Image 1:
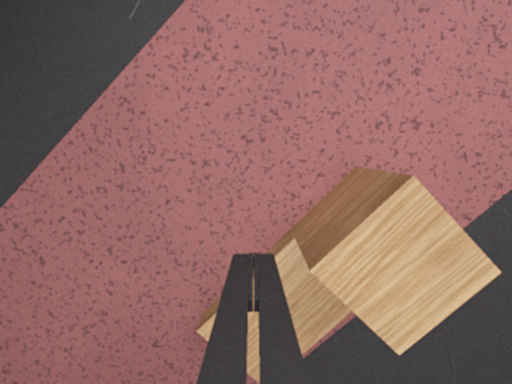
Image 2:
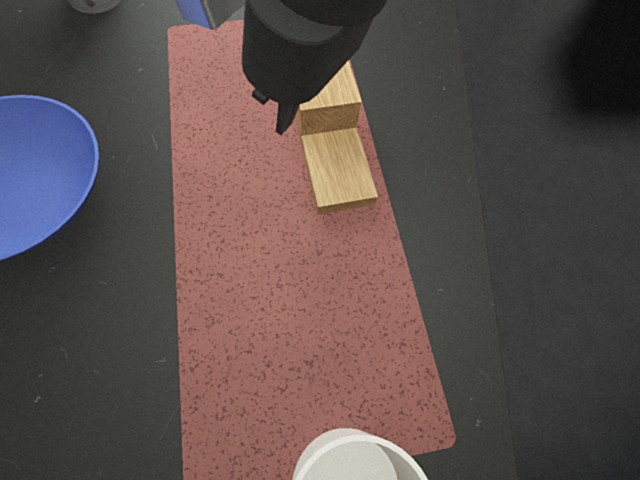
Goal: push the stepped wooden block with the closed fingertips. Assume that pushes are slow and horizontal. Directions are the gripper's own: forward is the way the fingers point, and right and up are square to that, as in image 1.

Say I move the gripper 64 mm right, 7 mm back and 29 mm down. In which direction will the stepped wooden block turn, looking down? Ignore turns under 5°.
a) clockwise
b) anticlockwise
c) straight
c

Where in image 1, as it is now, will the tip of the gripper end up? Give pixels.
(393, 318)
